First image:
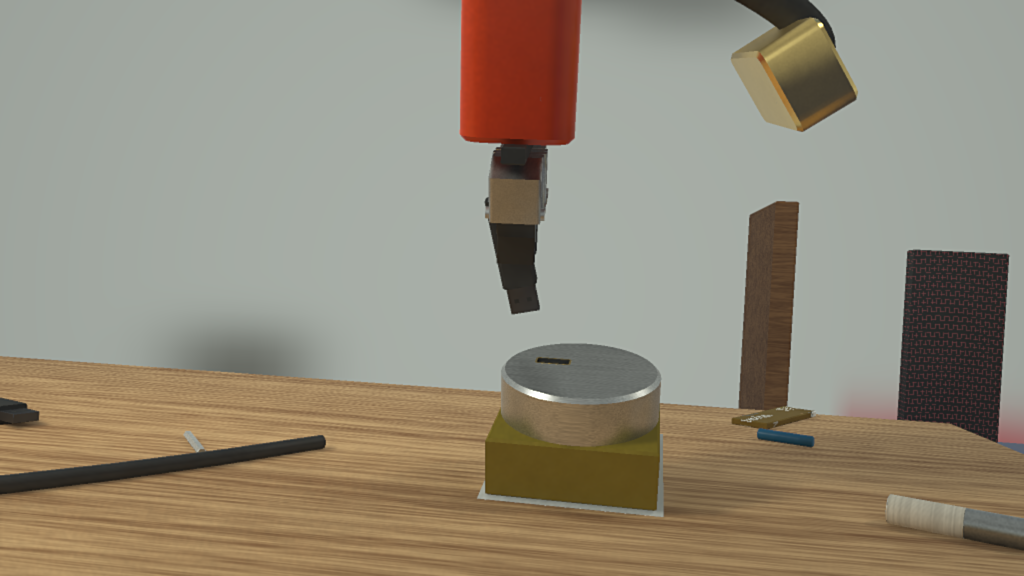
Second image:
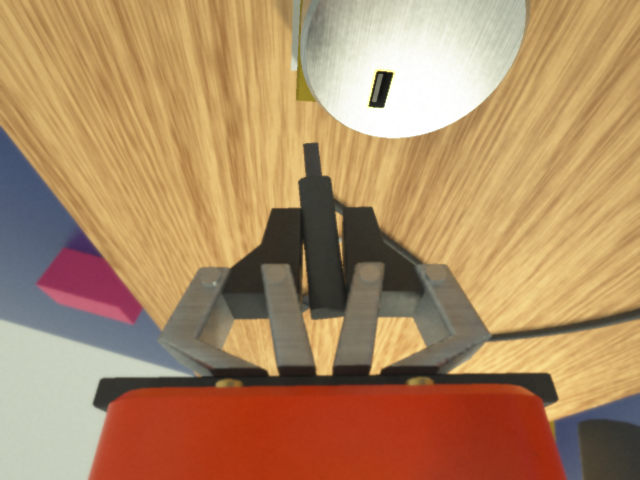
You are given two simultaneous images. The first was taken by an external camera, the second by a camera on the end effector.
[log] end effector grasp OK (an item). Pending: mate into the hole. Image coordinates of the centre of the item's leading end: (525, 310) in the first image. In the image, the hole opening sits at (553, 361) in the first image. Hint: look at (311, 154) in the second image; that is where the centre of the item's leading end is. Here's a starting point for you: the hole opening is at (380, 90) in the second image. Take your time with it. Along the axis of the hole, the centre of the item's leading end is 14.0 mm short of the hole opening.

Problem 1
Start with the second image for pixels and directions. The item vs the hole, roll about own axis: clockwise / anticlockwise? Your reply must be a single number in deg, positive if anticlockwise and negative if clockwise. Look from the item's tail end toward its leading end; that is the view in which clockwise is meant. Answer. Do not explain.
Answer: 6
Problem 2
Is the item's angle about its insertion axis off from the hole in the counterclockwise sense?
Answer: Yes.
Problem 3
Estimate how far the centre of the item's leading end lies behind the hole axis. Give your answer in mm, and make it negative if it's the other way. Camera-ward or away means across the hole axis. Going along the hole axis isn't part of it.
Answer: 10.2
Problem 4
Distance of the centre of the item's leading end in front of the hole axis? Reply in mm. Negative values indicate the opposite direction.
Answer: -10.2
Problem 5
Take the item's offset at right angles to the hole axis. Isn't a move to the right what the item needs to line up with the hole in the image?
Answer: Yes
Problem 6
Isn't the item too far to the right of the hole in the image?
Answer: No
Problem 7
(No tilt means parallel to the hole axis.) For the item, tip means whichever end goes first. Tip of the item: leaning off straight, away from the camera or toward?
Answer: Toward
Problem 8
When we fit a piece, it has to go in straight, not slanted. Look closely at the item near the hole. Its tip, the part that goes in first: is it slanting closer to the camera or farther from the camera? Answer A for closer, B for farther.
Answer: A
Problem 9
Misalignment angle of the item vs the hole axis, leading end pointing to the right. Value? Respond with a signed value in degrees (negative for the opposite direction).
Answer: -4
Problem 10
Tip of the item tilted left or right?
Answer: Left
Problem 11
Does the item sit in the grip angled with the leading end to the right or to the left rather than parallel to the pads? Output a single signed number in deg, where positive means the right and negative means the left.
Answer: -5
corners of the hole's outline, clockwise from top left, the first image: (538, 357), (570, 359), (568, 364), (536, 362)
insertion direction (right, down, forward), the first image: [-0.01, 0.96, 0.27]
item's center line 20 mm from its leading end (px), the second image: (317, 212)
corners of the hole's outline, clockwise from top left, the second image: (376, 70), (394, 71), (384, 108), (367, 107)
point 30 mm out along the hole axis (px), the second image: (391, 162)
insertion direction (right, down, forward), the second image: [-0.01, -0.83, 0.55]
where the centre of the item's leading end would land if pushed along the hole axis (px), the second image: (311, 123)
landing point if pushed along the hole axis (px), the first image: (525, 342)
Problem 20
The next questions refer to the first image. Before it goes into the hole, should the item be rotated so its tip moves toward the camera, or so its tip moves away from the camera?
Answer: It should be rotated so its tip moves toward the camera.
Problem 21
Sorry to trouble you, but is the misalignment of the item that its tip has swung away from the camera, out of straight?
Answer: Yes
